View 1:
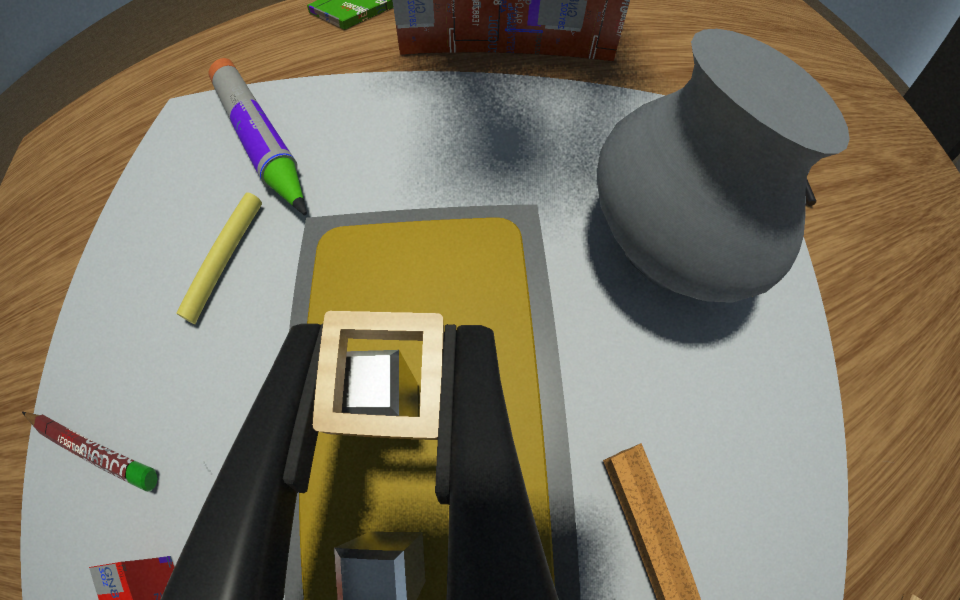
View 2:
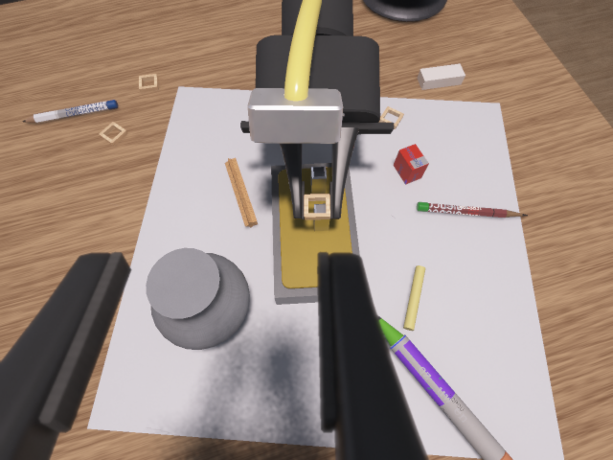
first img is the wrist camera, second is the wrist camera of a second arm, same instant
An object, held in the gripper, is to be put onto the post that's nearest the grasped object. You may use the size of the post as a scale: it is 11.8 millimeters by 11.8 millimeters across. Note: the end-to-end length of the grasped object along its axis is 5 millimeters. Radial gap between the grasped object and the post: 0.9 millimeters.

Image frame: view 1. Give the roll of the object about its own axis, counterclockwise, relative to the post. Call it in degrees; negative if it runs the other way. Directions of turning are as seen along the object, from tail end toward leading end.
-3.3
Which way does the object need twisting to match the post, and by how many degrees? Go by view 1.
Counterclockwise, 3.3°
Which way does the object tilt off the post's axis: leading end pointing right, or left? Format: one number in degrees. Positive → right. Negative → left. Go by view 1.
-2.1
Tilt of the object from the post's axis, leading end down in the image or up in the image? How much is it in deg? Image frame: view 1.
up, 1.5°
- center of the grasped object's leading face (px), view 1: (383, 378)
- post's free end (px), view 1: (363, 381)
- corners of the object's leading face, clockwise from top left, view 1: (333, 321), (444, 324), (441, 440), (322, 433)
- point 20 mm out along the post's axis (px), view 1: (325, 343)
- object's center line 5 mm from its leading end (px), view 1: (378, 371)
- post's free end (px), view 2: (322, 209)
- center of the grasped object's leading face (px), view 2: (317, 208)
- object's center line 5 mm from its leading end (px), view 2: (317, 205)
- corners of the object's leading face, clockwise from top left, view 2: (304, 197), (329, 197), (330, 219), (304, 220)
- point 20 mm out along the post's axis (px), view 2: (323, 197)
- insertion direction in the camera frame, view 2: [0.00, 0.41, 0.91]
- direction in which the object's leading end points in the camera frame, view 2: [0.04, 0.43, 0.90]
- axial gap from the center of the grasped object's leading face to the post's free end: 2 mm
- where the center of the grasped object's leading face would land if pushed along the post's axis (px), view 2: (317, 209)
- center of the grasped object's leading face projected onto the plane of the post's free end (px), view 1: (386, 381)
